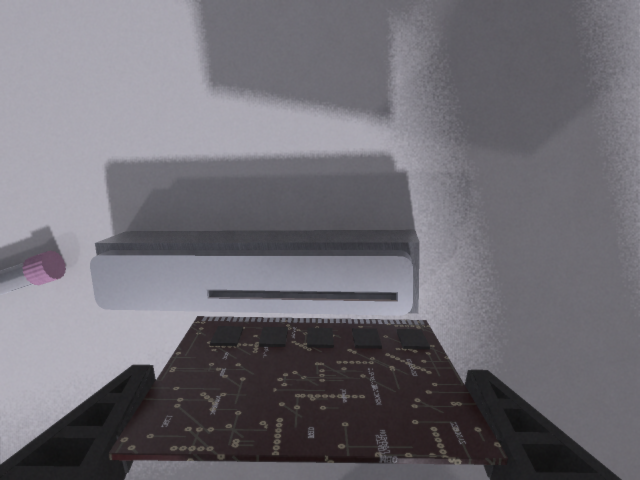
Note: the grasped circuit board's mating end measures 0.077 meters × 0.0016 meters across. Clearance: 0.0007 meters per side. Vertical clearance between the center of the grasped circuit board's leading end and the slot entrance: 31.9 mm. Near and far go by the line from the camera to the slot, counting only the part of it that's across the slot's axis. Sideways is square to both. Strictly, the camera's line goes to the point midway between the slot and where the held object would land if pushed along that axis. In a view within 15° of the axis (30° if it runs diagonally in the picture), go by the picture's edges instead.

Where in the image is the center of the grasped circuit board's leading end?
(312, 320)
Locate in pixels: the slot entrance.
(299, 295)
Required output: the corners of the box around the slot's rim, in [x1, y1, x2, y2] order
[208, 290, 395, 300]
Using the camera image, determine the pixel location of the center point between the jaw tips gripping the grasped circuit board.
(310, 384)
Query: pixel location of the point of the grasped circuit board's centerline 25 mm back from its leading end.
(311, 355)
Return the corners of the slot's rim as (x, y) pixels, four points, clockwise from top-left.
(208, 290), (395, 293), (395, 300), (209, 297)
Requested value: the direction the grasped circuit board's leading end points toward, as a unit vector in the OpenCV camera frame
[-0.01, -0.23, 0.97]
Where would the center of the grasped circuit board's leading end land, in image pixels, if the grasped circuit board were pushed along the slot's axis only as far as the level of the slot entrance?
(324, 288)
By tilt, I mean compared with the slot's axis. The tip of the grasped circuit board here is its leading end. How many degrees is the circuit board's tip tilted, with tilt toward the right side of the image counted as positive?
-8°
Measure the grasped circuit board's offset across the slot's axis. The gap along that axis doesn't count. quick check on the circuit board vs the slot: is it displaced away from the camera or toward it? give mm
toward the camera, 7 mm
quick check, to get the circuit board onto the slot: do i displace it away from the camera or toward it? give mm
away from the camera, 7 mm
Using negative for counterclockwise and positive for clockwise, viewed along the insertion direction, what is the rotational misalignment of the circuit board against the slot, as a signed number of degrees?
+3°
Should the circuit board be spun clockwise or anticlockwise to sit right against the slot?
anticlockwise
